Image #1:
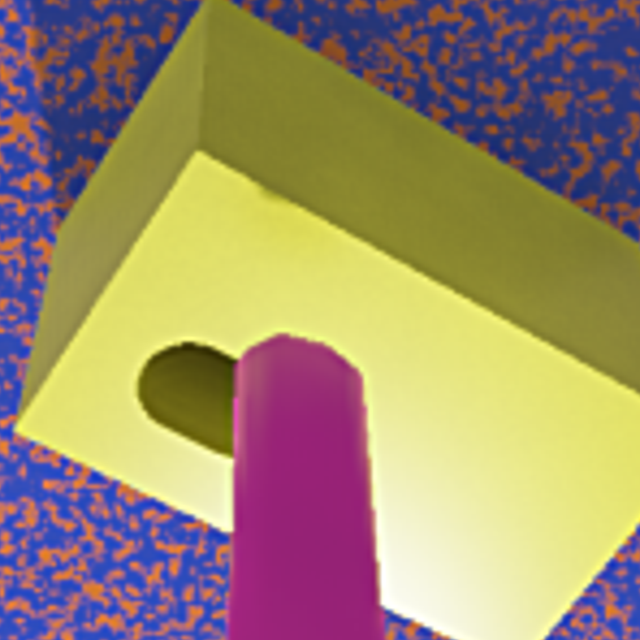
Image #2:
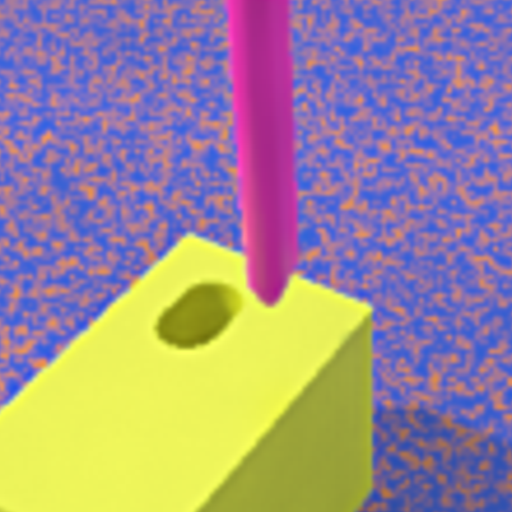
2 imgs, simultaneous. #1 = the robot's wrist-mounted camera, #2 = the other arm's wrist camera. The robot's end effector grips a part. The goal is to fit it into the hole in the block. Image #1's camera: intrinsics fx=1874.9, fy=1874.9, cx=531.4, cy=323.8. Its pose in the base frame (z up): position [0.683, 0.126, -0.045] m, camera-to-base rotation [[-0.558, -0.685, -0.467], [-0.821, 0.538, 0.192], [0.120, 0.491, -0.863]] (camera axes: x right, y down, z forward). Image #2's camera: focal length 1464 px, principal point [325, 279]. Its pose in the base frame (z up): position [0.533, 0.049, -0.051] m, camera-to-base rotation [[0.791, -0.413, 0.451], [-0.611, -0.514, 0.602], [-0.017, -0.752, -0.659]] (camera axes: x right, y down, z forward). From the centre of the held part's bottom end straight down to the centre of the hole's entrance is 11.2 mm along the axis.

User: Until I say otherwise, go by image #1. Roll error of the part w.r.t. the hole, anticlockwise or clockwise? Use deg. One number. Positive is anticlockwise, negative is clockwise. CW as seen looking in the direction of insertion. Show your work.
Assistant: Across its leading end, its midline runs from [262, 344] to [336, 363]
Matched to the hole, that would run from [266, 337] to [332, 371]
So it's rolled about 15° anticlockwise
=> +15

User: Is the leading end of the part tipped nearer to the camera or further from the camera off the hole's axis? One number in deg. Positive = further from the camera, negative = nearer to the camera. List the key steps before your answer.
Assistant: Leading end at [299, 354]
30 mm back along its center line: [305, 565]
If it were straight, that would be at [305, 565]
The difference has a component of 0.0 px nearer to the camera
At about 11.29 px/mm, that's 0.0 / 11.29 = 0.0 mm
Its back end leans asin(0.0 / 30) = 0° that way
=> 0

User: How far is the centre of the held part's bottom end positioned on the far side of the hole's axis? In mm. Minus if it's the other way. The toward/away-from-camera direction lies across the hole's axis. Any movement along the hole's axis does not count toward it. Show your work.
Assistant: Image #1: leading end at [299, 354], hole at [217, 401]
Image #2: leading end at [274, 290], hole at [199, 314]
Let g be the gap along the axis, d the offset away from image #1's camera, and s the offset to the right in image #1
s ≈ 7.3 mm
In image #1 it looks -4.3 mm out along the axis: 0.53 g + 0.85 d - 0.03 s = -4.3
In image #2 it looks 2.2 mm out along the axis: 0.74 g + 0.1 d - 0.67 s = 2.2
Solving: g = 11.2 mm, d = -11.8 mm
=> -11.8
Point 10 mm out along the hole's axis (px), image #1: [214, 461]
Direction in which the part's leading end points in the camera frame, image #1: [-0.12, -0.49, 0.86]
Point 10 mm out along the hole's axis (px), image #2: [194, 262]
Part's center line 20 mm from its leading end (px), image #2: [267, 174]
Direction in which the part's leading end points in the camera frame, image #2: [0.02, 0.75, 0.66]
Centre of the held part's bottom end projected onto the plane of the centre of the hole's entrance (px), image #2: [277, 349]
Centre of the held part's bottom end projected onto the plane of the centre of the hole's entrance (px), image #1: [298, 292]
